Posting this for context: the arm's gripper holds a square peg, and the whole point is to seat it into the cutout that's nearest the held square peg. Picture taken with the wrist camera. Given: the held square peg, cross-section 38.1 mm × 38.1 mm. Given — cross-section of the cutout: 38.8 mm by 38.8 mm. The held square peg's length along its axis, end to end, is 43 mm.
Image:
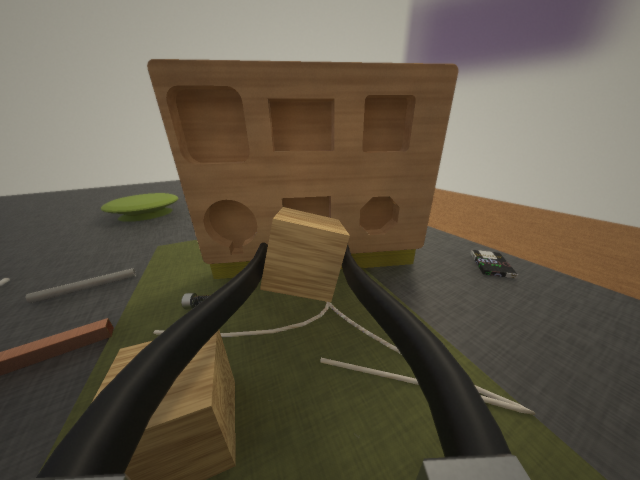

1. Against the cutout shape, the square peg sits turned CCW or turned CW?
CW
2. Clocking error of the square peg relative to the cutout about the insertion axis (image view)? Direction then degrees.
CW 15 deg
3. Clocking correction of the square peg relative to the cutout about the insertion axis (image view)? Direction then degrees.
CCW 15 deg
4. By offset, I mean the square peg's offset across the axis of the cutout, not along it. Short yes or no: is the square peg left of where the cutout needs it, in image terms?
Yes
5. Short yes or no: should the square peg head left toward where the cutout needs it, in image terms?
No
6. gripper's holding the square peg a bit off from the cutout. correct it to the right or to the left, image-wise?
to the right
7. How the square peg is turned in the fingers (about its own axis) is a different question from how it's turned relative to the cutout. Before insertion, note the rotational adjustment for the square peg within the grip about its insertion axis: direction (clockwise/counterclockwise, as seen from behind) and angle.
Counterclockwise, 15°
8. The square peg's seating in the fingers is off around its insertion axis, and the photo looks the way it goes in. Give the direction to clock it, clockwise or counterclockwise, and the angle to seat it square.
counterclockwise, 15°
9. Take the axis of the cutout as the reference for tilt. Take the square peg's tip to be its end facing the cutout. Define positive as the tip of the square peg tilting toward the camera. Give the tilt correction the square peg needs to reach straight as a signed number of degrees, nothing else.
9
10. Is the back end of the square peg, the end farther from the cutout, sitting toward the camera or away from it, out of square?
Toward the camera
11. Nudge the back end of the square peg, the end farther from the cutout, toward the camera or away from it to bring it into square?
Away from it
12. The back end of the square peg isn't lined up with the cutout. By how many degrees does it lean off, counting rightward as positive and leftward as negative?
-2°
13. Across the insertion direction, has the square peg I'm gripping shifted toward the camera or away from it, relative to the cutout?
It has shifted away from the camera.
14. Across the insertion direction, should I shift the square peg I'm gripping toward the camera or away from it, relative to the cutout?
I should shift it toward the camera.
